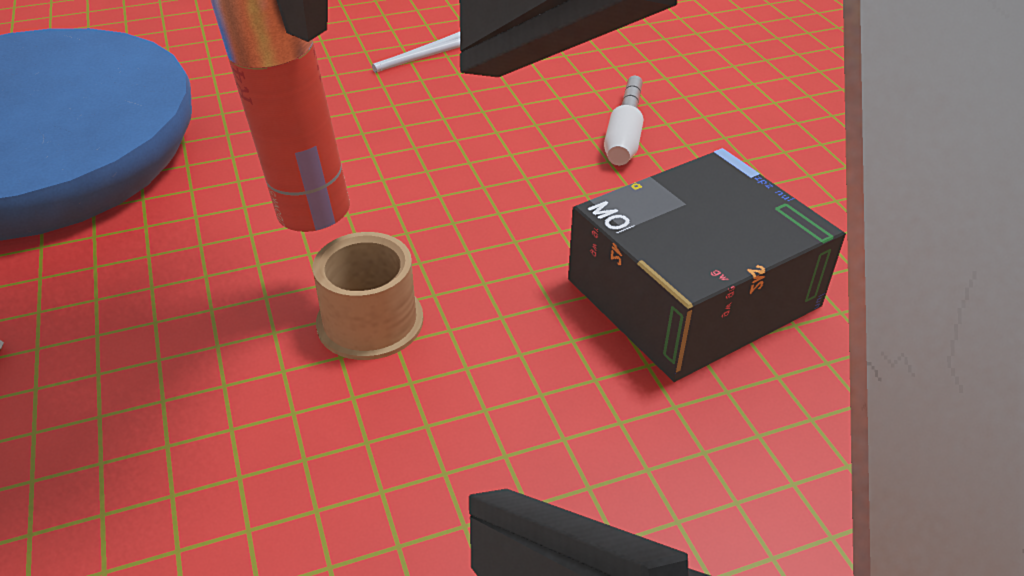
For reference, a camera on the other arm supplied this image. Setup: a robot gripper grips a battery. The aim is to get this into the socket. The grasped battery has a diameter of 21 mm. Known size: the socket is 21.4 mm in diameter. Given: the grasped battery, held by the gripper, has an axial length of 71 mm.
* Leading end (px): [313, 209]
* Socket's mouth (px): [362, 262]
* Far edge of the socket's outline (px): [357, 239]
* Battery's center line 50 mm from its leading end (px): [271, 50]
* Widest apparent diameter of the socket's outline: 77 px
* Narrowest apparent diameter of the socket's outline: 48 px
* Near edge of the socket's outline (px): [366, 287]
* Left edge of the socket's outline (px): [323, 268]
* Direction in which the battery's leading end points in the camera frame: [0.06, 0.72, 0.69]

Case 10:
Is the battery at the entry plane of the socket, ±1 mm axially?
No
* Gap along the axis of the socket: 9.0 mm
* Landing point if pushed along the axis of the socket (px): [317, 233]
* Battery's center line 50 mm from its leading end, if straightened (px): [285, 47]

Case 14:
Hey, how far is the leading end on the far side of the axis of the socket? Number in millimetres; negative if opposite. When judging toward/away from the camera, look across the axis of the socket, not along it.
15.9

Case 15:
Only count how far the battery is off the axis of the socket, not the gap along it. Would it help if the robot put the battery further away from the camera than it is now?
No

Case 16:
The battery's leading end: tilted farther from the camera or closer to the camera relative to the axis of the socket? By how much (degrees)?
Farther, 1 degree

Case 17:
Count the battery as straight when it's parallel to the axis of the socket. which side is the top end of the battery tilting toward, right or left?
left

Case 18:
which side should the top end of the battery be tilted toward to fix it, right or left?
right
